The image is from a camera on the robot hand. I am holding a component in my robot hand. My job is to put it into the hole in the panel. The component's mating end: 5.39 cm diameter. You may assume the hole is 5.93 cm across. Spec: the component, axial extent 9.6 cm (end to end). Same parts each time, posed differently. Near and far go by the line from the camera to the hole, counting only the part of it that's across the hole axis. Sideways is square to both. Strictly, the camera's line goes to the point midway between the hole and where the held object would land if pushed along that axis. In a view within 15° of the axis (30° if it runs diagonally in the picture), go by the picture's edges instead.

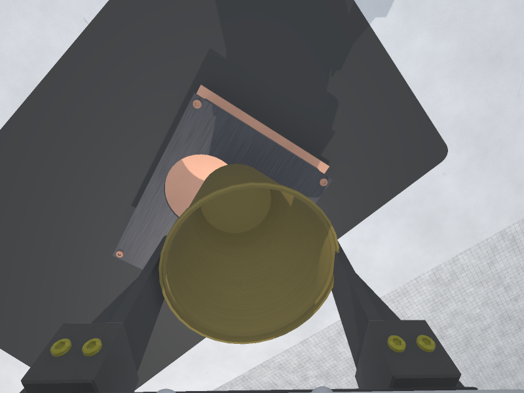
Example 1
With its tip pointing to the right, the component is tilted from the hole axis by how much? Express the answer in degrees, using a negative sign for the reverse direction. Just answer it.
-6
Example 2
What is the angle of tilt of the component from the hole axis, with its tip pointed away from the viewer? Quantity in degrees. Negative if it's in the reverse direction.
5
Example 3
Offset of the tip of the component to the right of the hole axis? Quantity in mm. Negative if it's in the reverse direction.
25
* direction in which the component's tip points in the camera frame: [-0.16, -0.29, 0.94]
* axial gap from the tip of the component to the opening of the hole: 13 mm

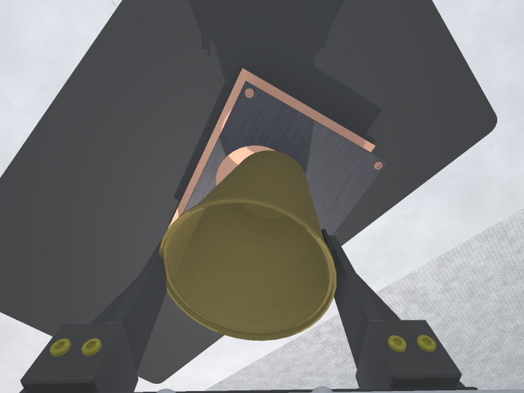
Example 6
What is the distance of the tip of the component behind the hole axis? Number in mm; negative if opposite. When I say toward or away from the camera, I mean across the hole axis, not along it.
-1
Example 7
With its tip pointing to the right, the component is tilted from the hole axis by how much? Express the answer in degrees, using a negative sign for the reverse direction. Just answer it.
11
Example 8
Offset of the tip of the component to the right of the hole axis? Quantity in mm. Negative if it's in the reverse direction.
10
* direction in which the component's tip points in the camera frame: [0.13, -0.43, 0.89]
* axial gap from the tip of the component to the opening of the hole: 11 mm

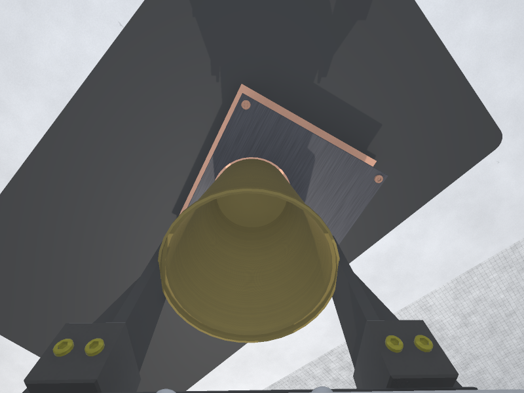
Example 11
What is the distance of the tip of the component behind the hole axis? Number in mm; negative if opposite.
-2
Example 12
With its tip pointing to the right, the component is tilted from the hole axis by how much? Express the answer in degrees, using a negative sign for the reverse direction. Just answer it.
0
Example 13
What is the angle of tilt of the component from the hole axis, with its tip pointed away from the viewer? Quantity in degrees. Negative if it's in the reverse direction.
0
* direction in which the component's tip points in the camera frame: [-0.02, -0.34, 0.94]
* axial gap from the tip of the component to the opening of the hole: 2 mm

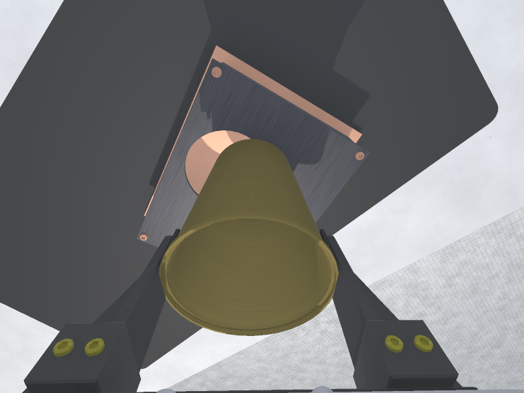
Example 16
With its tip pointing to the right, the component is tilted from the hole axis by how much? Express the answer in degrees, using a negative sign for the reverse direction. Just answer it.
-1
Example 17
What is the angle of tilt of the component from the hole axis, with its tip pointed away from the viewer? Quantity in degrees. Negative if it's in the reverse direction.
-5
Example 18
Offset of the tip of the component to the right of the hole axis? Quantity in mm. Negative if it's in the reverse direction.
18
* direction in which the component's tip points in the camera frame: [-0.02, -0.55, 0.84]
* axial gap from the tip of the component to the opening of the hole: 3 mm

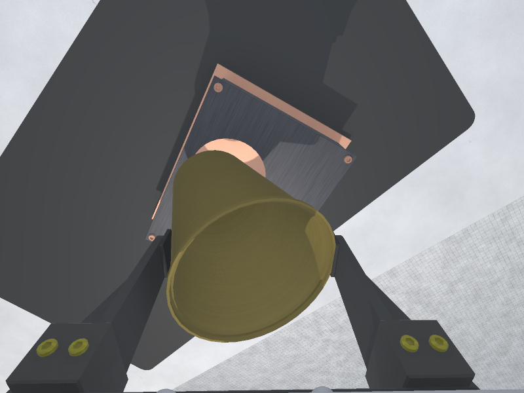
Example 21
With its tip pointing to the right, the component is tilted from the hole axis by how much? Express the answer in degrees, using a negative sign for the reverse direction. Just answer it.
-19
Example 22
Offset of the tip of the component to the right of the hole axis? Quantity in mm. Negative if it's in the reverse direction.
-8
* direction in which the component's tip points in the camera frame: [-0.35, -0.42, 0.83]
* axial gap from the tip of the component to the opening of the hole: 23 mm

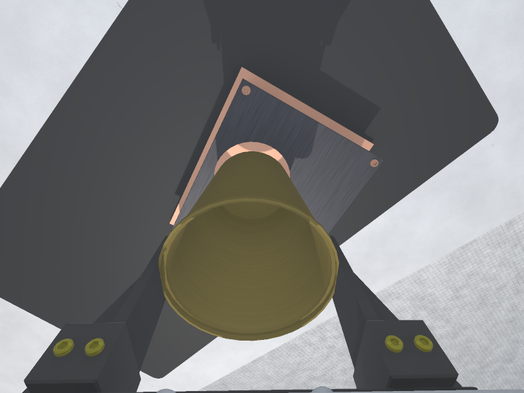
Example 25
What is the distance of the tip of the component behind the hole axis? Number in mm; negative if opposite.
0
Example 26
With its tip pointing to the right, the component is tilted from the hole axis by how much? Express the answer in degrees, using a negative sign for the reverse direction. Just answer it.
0
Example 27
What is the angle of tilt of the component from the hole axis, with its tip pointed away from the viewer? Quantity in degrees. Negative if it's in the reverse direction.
0
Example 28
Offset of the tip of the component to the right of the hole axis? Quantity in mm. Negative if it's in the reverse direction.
0
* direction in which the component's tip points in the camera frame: [-0.02, -0.42, 0.91]
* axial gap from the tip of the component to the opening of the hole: 15 mm

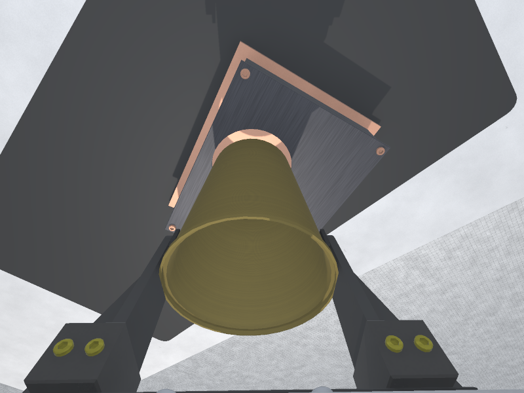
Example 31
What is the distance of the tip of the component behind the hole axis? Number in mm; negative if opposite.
-1
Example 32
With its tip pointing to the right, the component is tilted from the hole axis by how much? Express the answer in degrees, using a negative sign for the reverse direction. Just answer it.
0
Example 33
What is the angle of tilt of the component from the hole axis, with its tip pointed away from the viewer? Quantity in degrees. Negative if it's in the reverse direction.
0
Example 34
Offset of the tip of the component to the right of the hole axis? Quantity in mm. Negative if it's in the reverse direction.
0
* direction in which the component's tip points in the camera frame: [-0.02, -0.55, 0.83]
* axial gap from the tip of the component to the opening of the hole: 12 mm

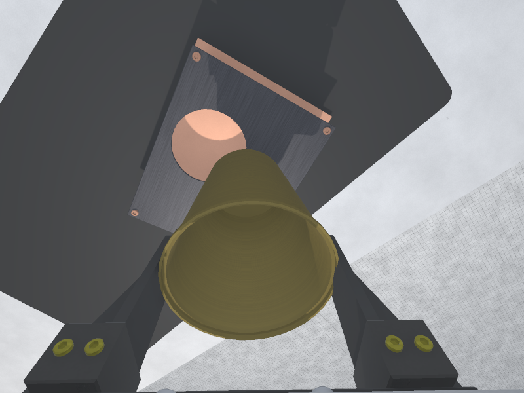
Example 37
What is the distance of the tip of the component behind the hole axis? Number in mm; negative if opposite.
10
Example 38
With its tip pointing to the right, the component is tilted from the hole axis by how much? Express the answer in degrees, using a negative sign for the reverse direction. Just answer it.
-2
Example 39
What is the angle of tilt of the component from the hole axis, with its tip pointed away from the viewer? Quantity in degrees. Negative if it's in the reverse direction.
0
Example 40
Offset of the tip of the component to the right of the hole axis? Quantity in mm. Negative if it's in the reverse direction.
33
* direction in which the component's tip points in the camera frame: [-0.07, -0.45, 0.89]
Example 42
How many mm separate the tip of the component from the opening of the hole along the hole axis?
Can't tell exactly from this far: probably 24 to 47 mm. A closer look would settle it.
